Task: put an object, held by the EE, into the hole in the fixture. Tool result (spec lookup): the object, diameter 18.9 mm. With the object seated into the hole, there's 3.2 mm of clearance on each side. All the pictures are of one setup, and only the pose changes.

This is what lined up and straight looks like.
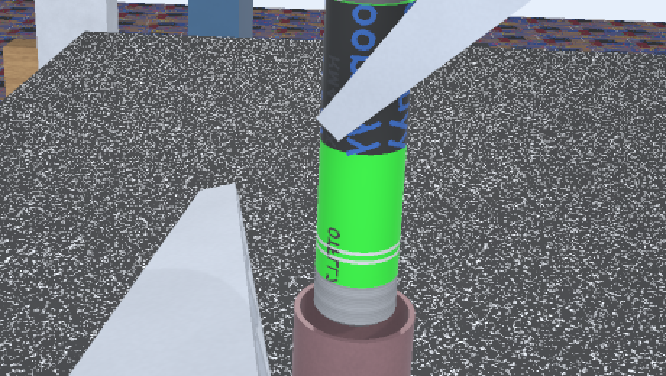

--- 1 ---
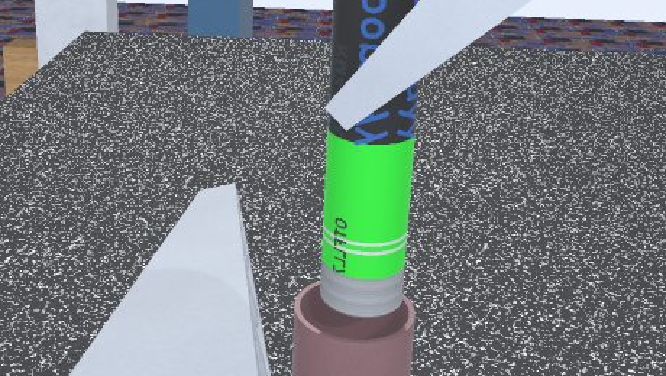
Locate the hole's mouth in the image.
x=354, y=308

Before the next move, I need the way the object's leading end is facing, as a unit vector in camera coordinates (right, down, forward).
[-0.02, 0.96, 0.29]

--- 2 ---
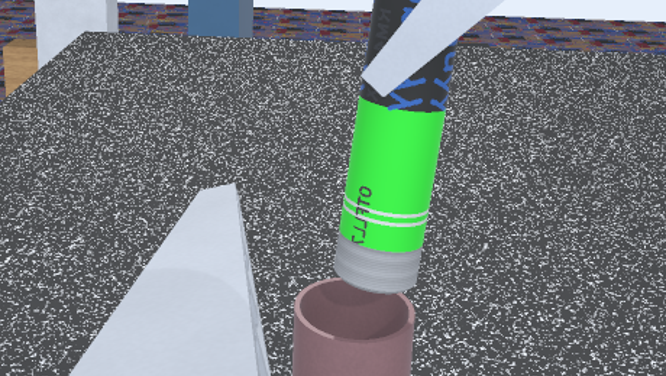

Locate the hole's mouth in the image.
x=354, y=308

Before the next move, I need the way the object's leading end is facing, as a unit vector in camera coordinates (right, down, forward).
[-0.12, 0.97, 0.20]

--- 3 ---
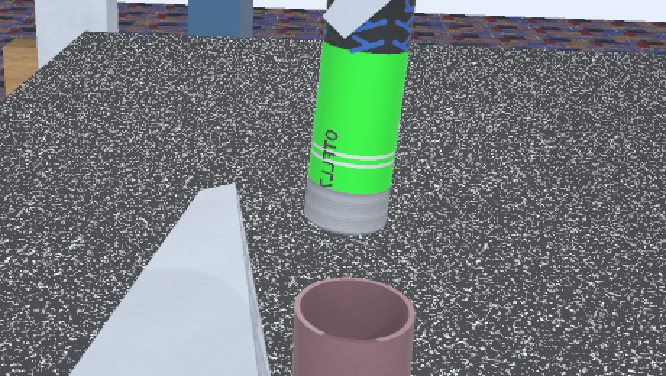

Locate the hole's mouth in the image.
x=354, y=308

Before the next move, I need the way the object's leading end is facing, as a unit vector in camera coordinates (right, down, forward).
[-0.09, 0.97, 0.24]

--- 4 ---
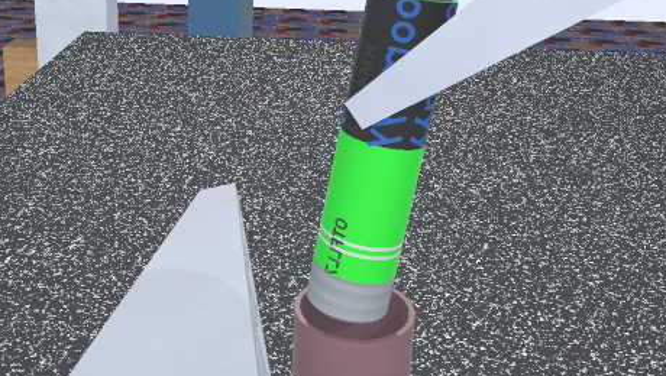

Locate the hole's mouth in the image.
x=354, y=308

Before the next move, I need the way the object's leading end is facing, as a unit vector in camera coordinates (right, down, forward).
[-0.17, 0.96, 0.24]

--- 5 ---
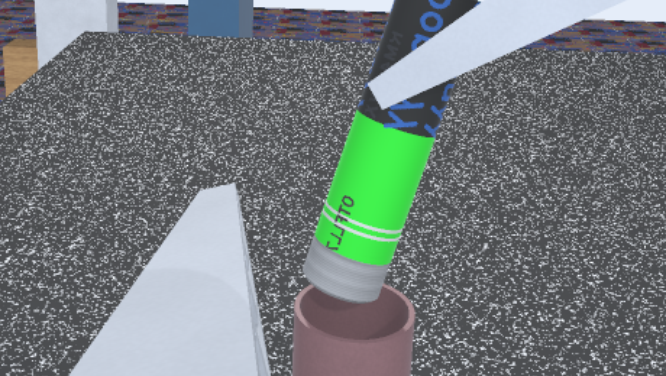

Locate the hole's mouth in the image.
x=354, y=308

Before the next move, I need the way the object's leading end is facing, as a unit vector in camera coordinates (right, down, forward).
[-0.30, 0.94, 0.16]

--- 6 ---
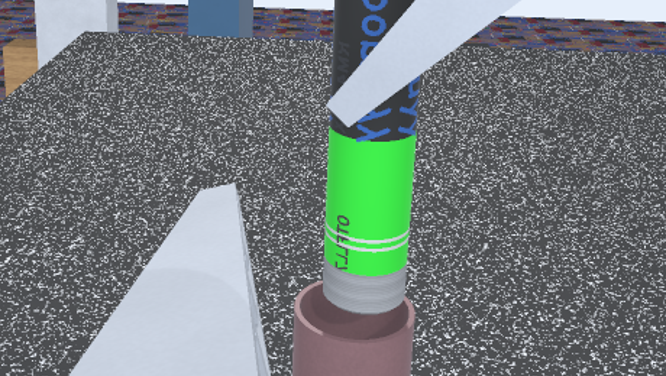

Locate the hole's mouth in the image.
x=354, y=308

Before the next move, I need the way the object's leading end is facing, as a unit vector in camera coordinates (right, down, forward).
[-0.01, 0.96, 0.29]
